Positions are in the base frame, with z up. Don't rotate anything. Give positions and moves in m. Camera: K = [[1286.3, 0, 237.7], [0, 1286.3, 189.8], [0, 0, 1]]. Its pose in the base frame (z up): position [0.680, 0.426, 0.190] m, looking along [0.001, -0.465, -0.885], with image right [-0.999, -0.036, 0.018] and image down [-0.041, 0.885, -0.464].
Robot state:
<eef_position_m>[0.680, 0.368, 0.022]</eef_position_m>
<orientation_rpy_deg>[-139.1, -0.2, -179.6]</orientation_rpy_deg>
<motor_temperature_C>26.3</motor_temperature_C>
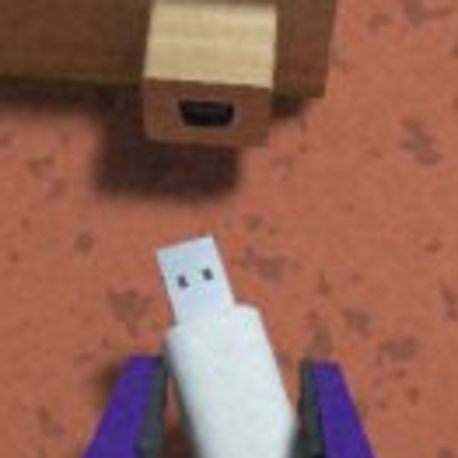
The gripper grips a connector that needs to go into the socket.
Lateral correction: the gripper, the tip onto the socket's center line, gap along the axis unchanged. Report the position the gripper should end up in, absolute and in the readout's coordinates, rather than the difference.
[0.679, 0.368, 0.015]
